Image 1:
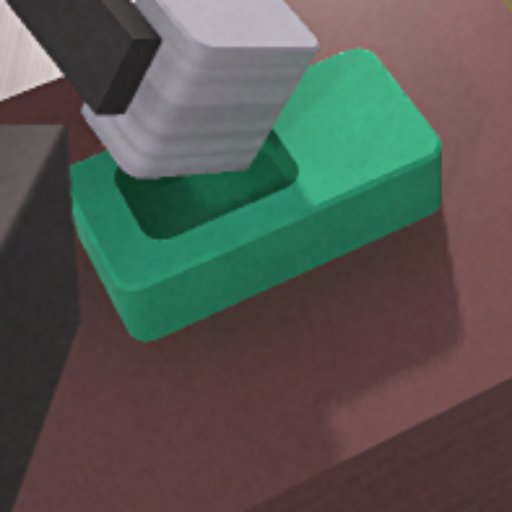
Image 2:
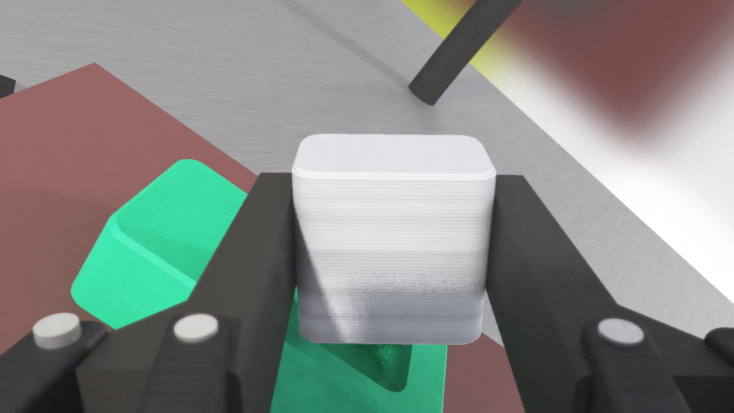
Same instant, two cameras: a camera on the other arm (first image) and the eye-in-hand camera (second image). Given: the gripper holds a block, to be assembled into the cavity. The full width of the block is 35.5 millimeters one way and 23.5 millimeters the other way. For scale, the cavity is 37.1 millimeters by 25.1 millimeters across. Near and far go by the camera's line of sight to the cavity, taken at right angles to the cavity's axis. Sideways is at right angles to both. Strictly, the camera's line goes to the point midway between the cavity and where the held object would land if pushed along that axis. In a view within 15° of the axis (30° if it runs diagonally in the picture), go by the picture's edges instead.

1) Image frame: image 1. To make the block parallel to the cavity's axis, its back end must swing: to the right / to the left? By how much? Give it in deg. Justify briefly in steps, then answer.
Lower end at (166, 139)
30 mm back along its center line: (226, 30)
If it were straight, that would be at (144, 40)
The difference has a component of 82.9 px to the right
At about 5.0 px/mm, that's 82.9 / 5.0 = 16.6 mm
Its back end leans asin(16.6 / 30) = 34° that way, so its lower end points to the left
So: left, 34 degrees
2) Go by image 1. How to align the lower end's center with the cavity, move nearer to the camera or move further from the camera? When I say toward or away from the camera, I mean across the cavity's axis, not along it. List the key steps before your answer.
Image 1: lower end at (166, 139), cavity at (206, 173)
Image 2: lower end at (388, 312), cavity at (341, 316)
Let g be the gap along the axis, d the offset away from image 1's camera, and s the offset to the right in image 1
s ≈ -6.9 mm
In image 1 it looks 8.7 mm out along the axis: 0.65 g + 0.76 d + 0.01 s = 8.7
In image 2 it looks 6.9 mm out along the axis: 0.83 g - 0.56 d + 0.02 s = 6.9
Solving: g = 10.3 mm, d = 2.7 mm
So: nearer
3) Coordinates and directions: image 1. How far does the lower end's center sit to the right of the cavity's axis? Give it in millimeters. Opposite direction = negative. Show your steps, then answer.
Lower end at (166, 139), cavity at (206, 173)
Gap along the axis ≈ 10.3 mm
Pushed straight in, it lands at (173, 170)
Its miss has a component of 31.5 px to the left
Scale that way ≈ 4.57 px/mm
Offset = 31.5 / 4.57 = 6.9 mm
So: -6.9
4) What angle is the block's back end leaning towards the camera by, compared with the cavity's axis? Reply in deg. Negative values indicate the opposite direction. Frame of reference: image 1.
-9
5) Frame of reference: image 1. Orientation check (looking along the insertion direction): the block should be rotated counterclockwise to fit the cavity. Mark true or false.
False
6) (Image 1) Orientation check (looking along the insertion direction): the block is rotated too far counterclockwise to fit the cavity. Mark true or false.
True
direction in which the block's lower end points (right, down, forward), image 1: [-0.47, 0.72, 0.51]
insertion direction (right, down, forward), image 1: [0.05, 0.62, 0.78]
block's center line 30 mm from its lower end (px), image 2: (392, 175)
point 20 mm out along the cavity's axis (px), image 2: (395, 254)
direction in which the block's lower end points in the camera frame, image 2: [-0.01, 0.92, 0.40]
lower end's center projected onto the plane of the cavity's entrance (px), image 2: (360, 343)
